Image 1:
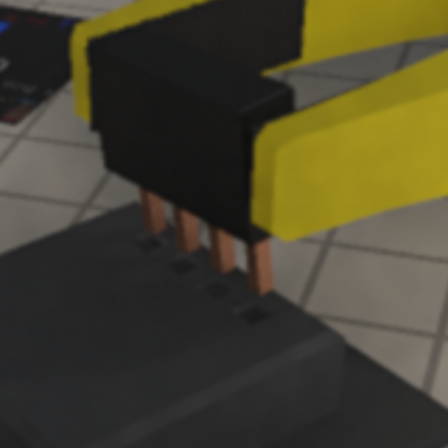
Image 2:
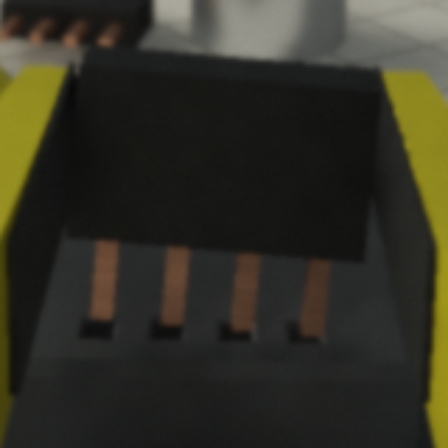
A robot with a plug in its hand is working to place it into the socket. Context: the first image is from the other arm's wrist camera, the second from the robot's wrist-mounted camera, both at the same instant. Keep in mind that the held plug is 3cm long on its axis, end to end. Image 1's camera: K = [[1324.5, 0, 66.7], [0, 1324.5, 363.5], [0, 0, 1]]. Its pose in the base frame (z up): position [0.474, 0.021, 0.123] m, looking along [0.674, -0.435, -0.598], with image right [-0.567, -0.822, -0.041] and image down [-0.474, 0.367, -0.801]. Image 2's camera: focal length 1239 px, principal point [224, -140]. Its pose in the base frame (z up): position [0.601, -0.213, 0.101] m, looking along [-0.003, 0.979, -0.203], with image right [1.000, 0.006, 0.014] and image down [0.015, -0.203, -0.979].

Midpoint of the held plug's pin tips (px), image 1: [206, 257]
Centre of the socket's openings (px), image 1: [199, 275]
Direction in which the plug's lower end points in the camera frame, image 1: [0.16, 0.79, 0.59]
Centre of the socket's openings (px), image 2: [202, 329]
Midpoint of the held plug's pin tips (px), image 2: [207, 322]
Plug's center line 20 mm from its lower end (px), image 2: [222, 153]
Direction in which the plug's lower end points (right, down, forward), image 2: [-0.09, 0.99, 0.10]
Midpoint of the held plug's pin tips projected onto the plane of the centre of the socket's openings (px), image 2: [207, 338]
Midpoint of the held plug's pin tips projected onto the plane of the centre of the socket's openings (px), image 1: [205, 269]

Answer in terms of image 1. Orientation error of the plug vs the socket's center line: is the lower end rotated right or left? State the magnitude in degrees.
Right, 7.0°

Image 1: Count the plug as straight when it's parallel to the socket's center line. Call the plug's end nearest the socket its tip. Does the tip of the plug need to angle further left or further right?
Further left

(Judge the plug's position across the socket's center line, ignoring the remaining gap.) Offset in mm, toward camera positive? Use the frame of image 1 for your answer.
-2 mm

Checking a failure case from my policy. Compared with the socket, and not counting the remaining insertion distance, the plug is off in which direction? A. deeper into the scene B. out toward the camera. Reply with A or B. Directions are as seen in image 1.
A

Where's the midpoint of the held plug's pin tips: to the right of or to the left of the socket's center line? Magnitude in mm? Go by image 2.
Right, 1 mm

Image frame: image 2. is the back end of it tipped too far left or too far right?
right

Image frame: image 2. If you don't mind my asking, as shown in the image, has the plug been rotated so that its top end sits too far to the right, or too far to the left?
Its top end sits 4.3° too far to the right.
